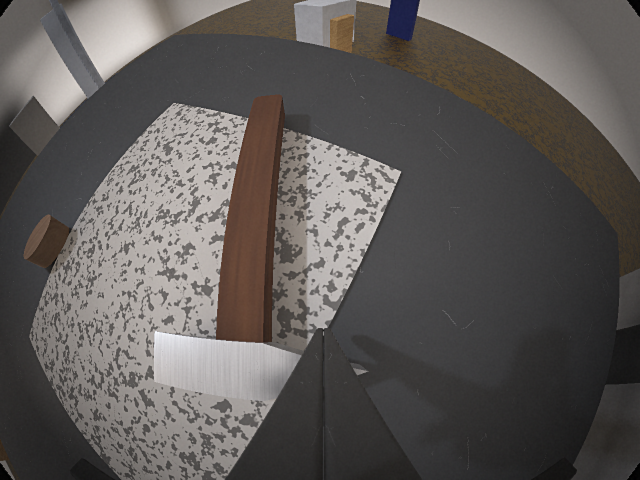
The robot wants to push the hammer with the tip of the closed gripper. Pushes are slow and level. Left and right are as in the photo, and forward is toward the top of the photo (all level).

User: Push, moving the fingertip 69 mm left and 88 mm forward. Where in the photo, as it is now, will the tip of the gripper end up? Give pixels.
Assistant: (219, 188)

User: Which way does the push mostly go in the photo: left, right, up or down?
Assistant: up

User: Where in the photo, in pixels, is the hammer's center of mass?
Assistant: (237, 345)

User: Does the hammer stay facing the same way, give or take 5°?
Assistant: No

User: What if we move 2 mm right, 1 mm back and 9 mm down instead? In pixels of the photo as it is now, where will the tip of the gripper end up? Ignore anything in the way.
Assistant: (327, 333)

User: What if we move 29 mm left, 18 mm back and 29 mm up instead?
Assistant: (249, 370)

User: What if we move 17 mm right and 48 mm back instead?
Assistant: (357, 419)
